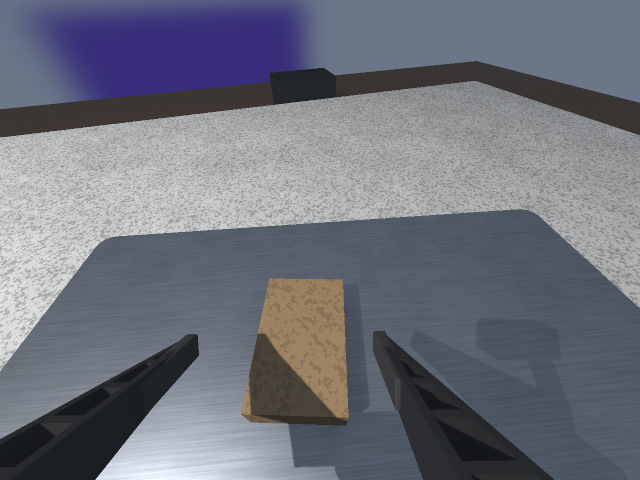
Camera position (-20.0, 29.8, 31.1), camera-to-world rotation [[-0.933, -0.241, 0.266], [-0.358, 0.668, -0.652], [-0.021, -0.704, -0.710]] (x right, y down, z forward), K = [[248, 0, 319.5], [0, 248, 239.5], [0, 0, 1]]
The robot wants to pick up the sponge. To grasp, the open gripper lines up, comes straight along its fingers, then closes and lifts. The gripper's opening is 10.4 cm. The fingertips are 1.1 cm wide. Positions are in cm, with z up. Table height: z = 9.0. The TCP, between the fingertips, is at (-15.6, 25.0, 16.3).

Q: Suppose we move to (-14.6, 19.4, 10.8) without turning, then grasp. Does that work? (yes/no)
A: yes

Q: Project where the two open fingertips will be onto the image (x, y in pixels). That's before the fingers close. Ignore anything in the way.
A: (253, 307) and (367, 304)

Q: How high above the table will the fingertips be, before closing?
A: 1.8 cm
